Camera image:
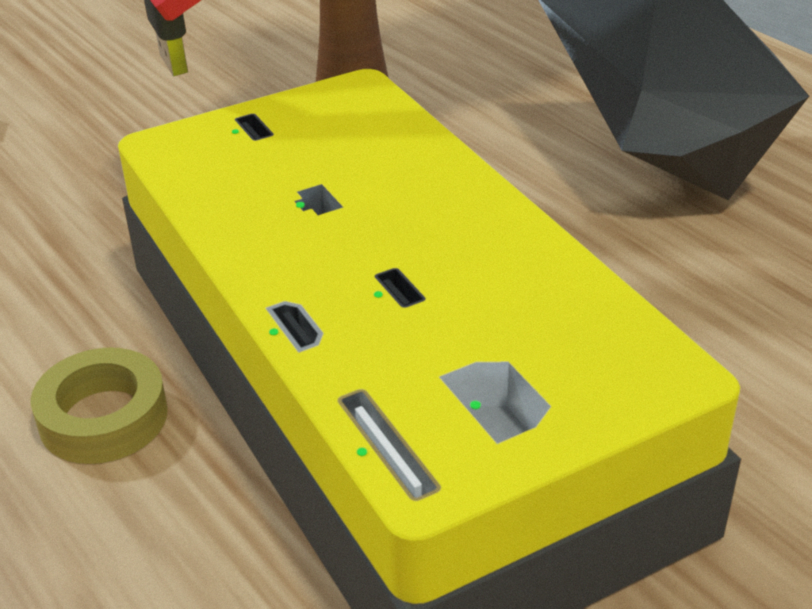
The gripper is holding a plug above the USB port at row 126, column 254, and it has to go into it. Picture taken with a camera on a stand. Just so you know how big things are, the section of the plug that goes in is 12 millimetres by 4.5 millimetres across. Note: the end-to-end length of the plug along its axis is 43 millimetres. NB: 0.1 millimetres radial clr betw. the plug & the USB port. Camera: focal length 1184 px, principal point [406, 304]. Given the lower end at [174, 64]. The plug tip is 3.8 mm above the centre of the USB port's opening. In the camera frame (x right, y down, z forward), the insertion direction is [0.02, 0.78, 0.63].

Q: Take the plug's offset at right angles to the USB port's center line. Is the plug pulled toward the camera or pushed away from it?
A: pushed
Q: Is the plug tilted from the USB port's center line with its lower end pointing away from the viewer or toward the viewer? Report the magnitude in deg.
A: 6° away
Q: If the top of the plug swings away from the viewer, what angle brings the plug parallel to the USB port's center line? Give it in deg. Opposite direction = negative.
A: +6
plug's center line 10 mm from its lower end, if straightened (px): [168, 30]
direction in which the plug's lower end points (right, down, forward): [0.02, 0.70, 0.71]
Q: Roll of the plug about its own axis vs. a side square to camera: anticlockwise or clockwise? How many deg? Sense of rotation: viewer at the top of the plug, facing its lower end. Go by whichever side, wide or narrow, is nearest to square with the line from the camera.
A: 12° anticlockwise
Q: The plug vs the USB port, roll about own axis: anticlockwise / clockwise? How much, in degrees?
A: 3° clockwise
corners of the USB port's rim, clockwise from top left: [236, 119], [253, 114], [272, 134], [254, 140]
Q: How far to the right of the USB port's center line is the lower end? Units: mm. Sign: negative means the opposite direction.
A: -19
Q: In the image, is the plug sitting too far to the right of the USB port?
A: No
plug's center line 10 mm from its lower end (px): [168, 32]
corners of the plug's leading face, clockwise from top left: [159, 55], [175, 51], [188, 73], [173, 77]
